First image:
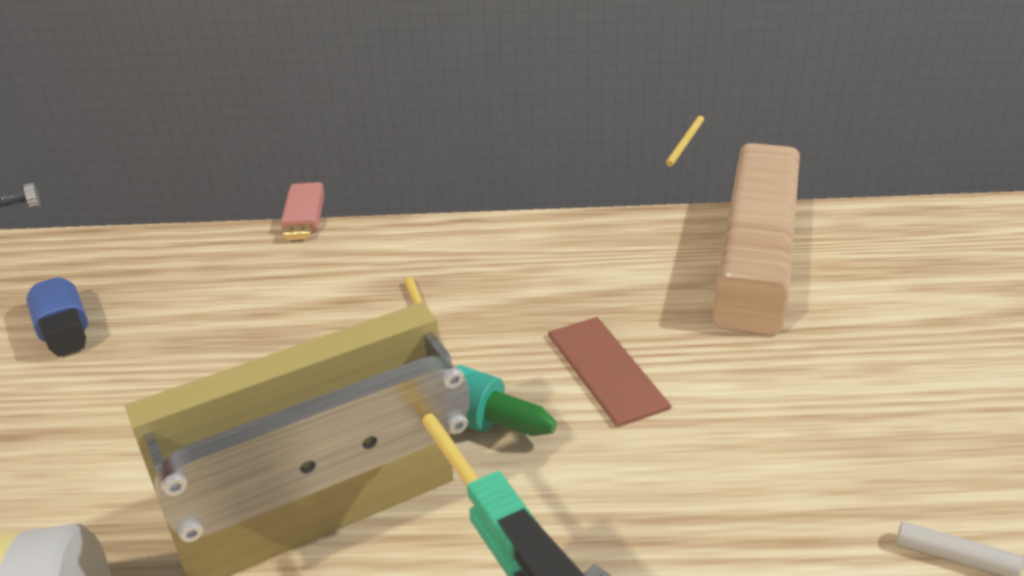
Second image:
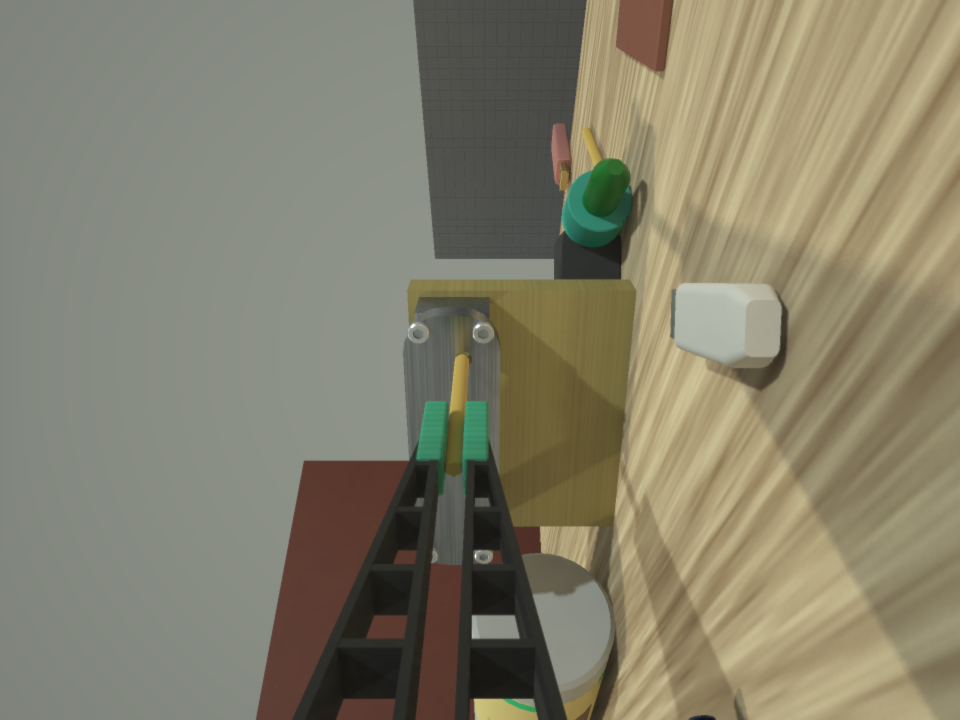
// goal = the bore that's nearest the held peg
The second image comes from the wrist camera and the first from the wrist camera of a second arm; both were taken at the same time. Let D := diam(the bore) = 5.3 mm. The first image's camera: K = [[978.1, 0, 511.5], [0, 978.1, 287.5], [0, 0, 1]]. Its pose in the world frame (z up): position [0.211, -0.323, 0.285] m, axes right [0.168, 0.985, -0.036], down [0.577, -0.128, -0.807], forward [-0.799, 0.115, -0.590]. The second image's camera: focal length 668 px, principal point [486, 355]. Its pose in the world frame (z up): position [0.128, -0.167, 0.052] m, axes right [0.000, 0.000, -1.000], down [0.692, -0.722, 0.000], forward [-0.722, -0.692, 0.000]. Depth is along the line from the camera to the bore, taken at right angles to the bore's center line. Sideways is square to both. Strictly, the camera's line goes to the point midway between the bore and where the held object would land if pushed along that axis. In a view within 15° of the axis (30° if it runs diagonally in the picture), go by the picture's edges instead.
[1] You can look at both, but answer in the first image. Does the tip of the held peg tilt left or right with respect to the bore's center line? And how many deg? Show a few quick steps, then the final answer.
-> Tip at [427, 418]
30 mm back along its center line: [468, 476]
If it were straight, that would be at [468, 476]
The difference has a component of 0.0 px left
At about 3.28 px/mm, that's 0.0 / 3.28 = 0.0 mm
Its tail end leans asin(0.0 / 30) = 0° that way
=> 0°
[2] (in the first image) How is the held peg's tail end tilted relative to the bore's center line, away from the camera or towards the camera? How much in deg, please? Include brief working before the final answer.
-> If it were straight, the held peg would be seen about 47° from end-on
It's seen about 47° from end-on
Its tail end leans 47 - 47 = 0°
=> 0°
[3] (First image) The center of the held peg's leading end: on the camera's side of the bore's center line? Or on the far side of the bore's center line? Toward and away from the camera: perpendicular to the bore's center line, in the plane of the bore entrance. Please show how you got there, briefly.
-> The first image: tip at [427, 418], bore at [429, 419]
The second image: tip at [462, 360], bore at [463, 359]
Let g be the gap along the axis, d the offset away from the first image's camera, and s the offset to the right in the first image
s ≈ -0.2 mm
In the first image it looks -0.4 mm out along the axis: 0.73 g + 0.68 d = -0.4
In the second image it looks -0.6 mm across the axis (right is positive): 0.91 d - 0.42 s = -0.6
Solving: g = 0.2 mm, d = -0.8 mm
=> camera's side
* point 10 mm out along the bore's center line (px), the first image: [442, 437]
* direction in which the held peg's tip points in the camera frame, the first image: [-0.48, -0.50, 0.72]
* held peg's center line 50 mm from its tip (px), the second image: [455, 442]
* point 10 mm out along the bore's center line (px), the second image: [463, 372]
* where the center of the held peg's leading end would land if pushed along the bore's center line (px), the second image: [462, 360]
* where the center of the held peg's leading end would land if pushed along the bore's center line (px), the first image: [427, 418]
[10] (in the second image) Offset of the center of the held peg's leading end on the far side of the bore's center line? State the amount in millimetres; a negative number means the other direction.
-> 0.5
